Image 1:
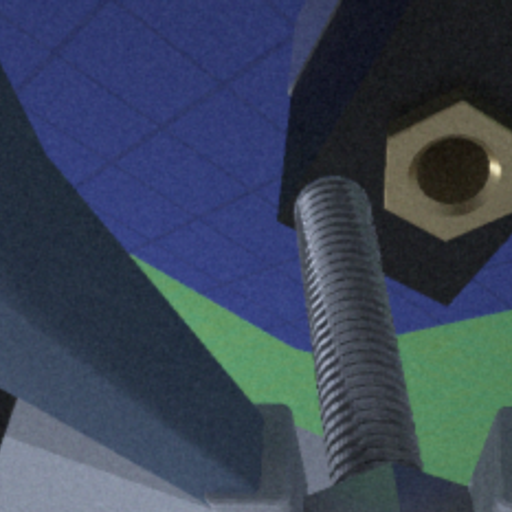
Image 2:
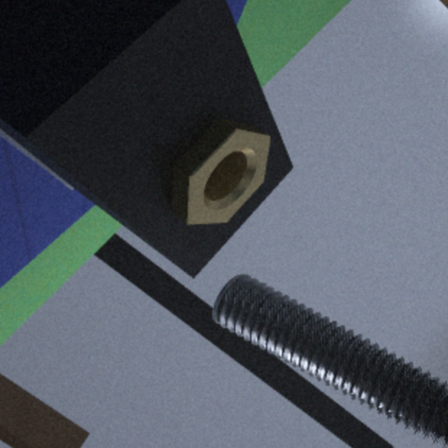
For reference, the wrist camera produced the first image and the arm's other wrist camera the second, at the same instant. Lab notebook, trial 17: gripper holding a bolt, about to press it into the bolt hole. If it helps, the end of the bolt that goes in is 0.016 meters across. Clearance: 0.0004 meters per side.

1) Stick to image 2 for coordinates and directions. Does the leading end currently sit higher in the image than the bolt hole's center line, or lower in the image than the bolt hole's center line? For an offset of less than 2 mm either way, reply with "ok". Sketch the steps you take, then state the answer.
Leading end at (230, 297), bolt hole at (231, 179)
Gap along the axis ≈ 19.9 mm
Pushed straight in, it lands at (178, 258)
Its miss has a component of 95.1 px down in the image
Scale that way ≈ 3.57 px/mm
Offset = 95.1 / 3.57 = 26.6 mm
Final answer: lower
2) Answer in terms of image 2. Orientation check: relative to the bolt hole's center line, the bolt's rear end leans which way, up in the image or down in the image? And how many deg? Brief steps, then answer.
Leading end at (230, 297)
50 mm back along its center line: (386, 382)
If it were straight, that would be at (374, 405)
The difference has a component of 26.4 px up in the image
At about 3.98 px/mm, that's 26.4 / 3.98 = 6.6 mm
Its rear end leans asin(6.6 / 50) = 8° that way, so its leading end points down in the image
Final answer: up, 8°
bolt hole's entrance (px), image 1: (453, 177)
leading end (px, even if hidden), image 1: (331, 207)
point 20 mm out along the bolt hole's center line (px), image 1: (457, 233)
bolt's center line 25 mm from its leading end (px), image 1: (345, 289)
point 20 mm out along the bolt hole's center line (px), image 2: (284, 216)
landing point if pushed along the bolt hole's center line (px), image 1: (334, 152)
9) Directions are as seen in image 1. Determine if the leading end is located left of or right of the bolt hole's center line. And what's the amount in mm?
left, 26.3 mm
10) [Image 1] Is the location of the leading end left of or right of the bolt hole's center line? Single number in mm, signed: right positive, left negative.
-26.3
